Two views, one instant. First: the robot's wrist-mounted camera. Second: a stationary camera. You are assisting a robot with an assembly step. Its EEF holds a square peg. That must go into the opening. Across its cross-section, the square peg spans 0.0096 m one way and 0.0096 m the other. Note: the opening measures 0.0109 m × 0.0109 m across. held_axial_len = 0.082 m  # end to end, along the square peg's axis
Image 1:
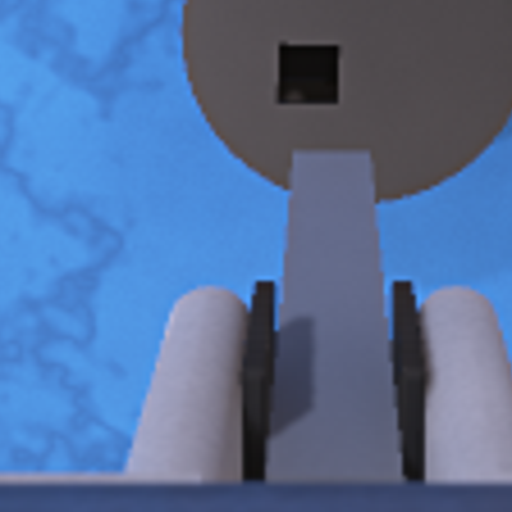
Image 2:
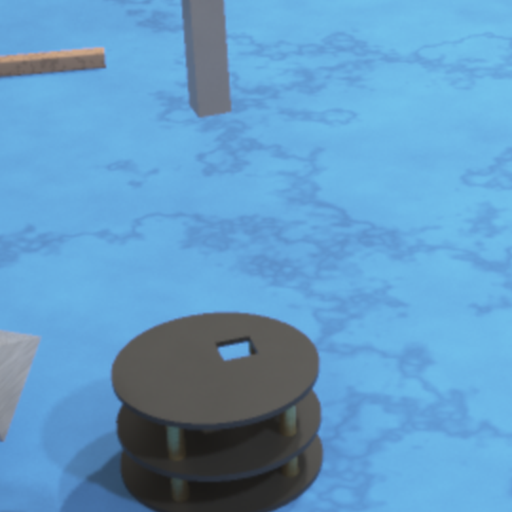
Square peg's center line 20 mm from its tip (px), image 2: (205, 42)
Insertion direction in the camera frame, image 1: [0.00, -0.31, 0.95]
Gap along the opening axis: 82 mm

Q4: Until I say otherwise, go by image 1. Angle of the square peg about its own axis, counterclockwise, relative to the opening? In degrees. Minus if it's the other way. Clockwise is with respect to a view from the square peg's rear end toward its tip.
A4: 2

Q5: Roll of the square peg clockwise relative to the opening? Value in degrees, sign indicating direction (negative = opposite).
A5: -2
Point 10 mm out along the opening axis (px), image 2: (234, 319)
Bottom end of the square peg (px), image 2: (210, 108)

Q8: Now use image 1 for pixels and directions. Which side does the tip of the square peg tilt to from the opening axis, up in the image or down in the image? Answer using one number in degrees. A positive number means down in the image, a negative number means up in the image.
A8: 0

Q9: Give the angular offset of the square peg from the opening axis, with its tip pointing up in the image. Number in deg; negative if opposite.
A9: 0
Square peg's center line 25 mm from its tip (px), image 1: (332, 258)
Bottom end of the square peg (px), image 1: (331, 189)
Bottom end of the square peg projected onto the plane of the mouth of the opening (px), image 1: (331, 55)
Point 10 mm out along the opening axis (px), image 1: (307, 87)
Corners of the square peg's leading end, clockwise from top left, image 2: (189, 105), (221, 99), (231, 112), (198, 117)
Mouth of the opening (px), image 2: (236, 348)
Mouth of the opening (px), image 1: (308, 74)
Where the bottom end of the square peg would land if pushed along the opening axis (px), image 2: (227, 356)

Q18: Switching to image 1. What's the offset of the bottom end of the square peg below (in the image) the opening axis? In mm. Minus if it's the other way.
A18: -4

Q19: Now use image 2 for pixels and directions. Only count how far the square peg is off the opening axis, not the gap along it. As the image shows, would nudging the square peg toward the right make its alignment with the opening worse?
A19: No

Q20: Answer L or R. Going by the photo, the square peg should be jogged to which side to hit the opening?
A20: R
